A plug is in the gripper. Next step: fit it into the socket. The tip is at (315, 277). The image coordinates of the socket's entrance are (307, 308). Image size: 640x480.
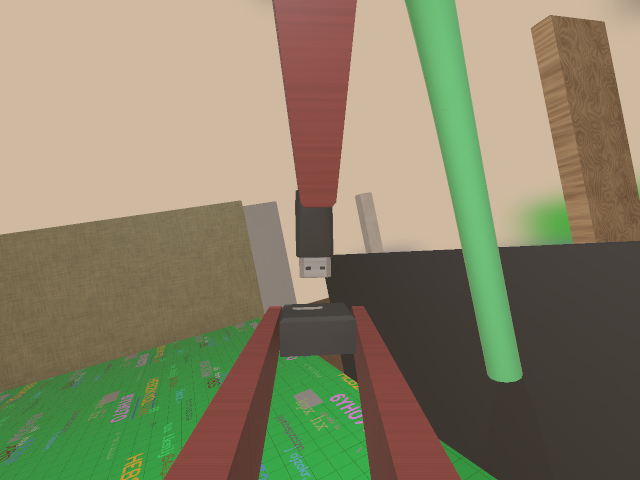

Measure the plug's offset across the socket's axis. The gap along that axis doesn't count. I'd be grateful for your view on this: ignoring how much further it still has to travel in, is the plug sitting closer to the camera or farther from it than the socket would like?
closer

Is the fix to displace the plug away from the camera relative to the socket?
Yes
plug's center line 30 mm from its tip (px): (313, 209)
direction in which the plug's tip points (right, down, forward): [0.02, 1.00, 0.00]

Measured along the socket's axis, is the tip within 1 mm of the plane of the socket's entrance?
no
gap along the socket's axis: 16.2 mm
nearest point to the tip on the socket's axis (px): (307, 274)
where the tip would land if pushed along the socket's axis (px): (315, 313)
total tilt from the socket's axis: 0.0°
